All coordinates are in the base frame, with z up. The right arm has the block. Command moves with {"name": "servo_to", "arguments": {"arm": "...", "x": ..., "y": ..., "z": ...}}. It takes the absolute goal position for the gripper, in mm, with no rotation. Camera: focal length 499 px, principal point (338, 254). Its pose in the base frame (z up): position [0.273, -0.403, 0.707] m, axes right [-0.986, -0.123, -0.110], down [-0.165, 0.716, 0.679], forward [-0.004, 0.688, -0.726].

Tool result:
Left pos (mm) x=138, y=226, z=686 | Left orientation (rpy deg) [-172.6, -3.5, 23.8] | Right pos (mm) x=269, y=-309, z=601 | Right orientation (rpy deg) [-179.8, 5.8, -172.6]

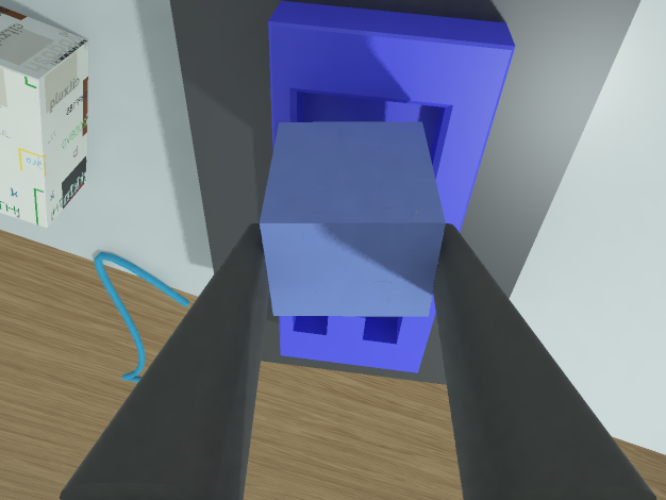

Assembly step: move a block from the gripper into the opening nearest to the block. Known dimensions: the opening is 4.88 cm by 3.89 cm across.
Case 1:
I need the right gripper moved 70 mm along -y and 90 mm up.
{"name": "servo_to", "arguments": {"arm": "right", "x": 269, "y": -379, "z": 691}}
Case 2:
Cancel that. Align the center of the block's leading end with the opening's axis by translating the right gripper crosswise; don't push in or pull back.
{"name": "servo_to", "arguments": {"arm": "right", "x": 265, "y": -310, "z": 601}}
